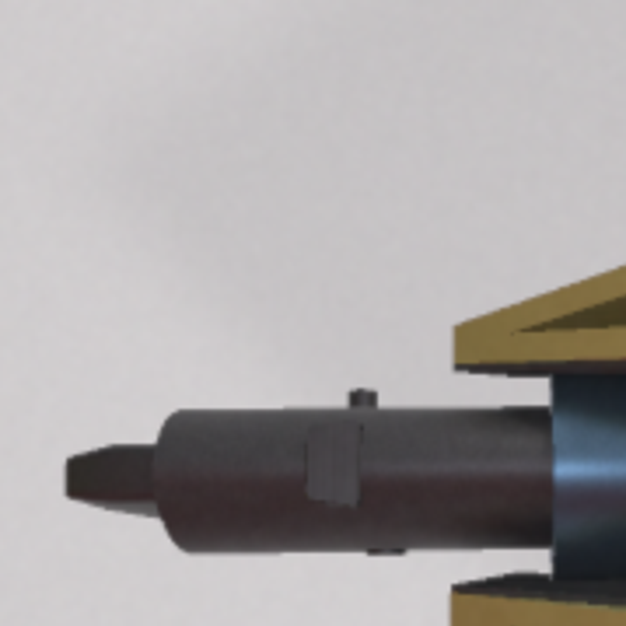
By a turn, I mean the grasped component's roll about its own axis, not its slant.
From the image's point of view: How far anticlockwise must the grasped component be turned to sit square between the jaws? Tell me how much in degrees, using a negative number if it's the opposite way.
10
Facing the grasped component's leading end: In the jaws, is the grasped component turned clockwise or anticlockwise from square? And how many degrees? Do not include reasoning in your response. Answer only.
Anticlockwise, 10 degrees
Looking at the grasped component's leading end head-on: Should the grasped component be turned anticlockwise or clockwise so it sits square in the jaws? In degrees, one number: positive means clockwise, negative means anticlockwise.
10
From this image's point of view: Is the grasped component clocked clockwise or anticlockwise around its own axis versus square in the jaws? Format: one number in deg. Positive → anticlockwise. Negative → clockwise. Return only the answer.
-10
